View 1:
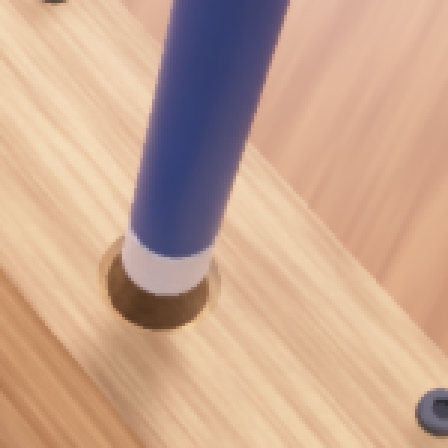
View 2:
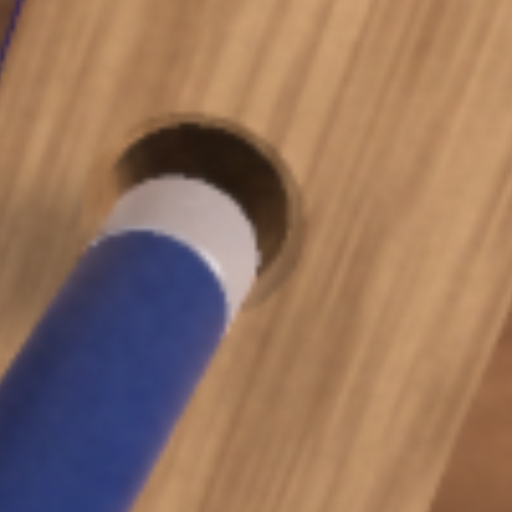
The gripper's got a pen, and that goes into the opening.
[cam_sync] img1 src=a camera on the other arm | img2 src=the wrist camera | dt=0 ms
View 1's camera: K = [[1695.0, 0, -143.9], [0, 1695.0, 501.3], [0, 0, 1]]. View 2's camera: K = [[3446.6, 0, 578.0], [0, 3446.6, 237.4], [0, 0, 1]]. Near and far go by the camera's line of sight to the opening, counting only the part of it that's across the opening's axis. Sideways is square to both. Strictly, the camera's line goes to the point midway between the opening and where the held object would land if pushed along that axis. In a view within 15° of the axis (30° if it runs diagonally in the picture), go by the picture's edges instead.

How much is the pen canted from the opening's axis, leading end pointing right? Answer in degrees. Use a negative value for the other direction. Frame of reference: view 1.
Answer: 2
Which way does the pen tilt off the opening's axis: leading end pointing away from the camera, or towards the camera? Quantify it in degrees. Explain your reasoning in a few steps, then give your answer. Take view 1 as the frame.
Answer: Leading end at (165, 259)
30 mm back along its center line: (202, 111)
If it were straight, that would be at (218, 92)
The difference has a component of 21.9 px towards the camera
At about 8.58 px/mm, that's 21.9 / 8.58 = 2.6 mm
Its back end leans asin(2.6 / 30) = 5° that way, so its leading end points away from the camera
Final answer: away, 5°
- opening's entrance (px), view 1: (159, 280)
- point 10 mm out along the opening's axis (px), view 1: (174, 231)
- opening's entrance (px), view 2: (193, 218)
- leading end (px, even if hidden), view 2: (183, 244)
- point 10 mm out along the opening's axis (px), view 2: (171, 281)
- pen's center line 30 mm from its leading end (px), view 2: (56, 458)
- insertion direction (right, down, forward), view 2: [0.03, -0.38, 0.92]
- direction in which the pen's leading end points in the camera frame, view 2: [0.12, -0.38, 0.92]
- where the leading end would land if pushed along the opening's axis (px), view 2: (193, 217)
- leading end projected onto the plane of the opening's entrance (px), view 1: (158, 280)
